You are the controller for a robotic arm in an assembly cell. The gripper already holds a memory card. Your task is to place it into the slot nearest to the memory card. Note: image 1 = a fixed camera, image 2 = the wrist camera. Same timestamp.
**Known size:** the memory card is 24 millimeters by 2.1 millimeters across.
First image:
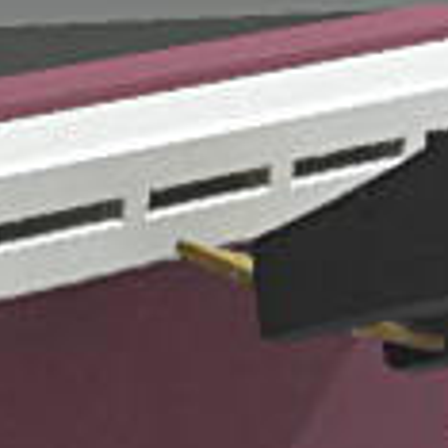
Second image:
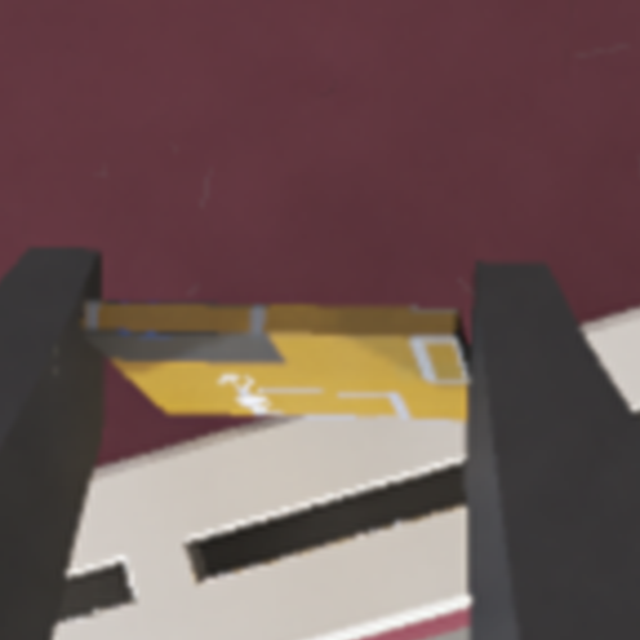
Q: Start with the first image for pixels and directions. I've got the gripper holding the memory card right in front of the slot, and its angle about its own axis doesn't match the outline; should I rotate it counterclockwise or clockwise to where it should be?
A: Rotate it 19° counterclockwise.

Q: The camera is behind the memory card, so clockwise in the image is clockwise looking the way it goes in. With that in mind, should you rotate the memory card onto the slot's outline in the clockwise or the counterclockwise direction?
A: Rotate it in the counterclockwise direction.

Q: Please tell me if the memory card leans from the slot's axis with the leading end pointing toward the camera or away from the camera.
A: toward

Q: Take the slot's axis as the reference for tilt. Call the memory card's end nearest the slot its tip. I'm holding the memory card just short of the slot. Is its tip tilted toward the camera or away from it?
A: Toward the camera.

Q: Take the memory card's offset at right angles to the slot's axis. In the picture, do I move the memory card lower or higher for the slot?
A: Move it higher in the picture.

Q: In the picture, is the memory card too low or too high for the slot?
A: It's too low in the picture.

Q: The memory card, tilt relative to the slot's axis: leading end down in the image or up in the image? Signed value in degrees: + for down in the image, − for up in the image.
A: -6
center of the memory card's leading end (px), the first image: (222, 256)
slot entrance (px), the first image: (211, 190)
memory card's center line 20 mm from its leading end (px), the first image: (331, 305)
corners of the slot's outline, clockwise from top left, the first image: (149, 191), (271, 165), (269, 188), (148, 215)
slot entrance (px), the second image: (346, 516)
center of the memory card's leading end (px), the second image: (322, 403)
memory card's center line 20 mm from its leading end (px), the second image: (289, 355)
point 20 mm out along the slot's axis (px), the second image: (343, 516)
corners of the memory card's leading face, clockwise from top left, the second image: (168, 385), (481, 394), (480, 421), (166, 412)
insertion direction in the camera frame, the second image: [0.09, 0.04, 1.00]
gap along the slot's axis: 3.5 mm
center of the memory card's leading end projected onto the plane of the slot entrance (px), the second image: (323, 405)
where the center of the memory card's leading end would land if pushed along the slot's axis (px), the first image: (204, 251)
